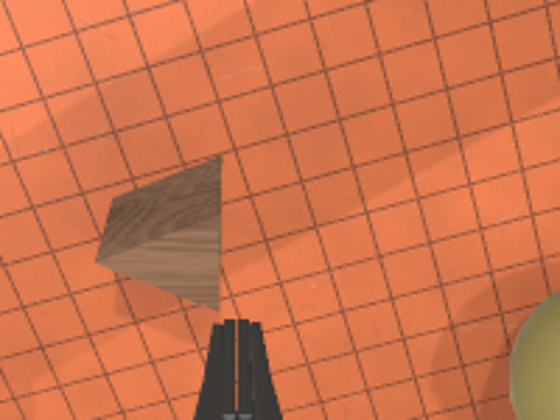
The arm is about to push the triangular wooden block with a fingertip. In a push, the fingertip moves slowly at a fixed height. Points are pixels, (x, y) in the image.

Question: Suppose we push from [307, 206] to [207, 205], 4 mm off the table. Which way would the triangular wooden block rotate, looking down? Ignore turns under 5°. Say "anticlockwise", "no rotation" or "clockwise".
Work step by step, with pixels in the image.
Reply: In the image, it goes mostly left.
The center of mass is at [181, 229]. Projected to the push's height, it's at [184, 204].
The push's line passes through the center of mass.
Pushing left, through the center of mass, slides it with almost no turn.
Answer: no rotation
